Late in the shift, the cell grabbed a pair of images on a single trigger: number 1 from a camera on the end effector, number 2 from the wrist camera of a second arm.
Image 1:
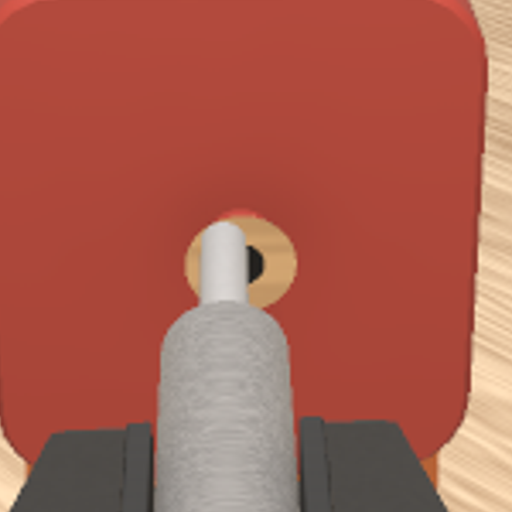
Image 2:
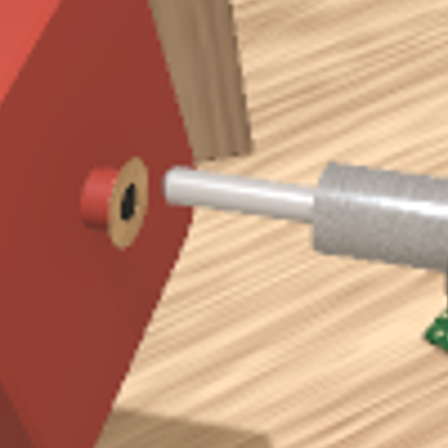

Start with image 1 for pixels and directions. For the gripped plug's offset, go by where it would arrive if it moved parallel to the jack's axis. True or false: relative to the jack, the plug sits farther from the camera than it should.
False

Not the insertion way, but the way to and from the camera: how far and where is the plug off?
6.8 mm too close to the camera

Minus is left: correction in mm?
1.5 mm

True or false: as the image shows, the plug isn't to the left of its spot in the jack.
False

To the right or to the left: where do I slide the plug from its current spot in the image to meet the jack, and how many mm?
To the right, 1.5 mm
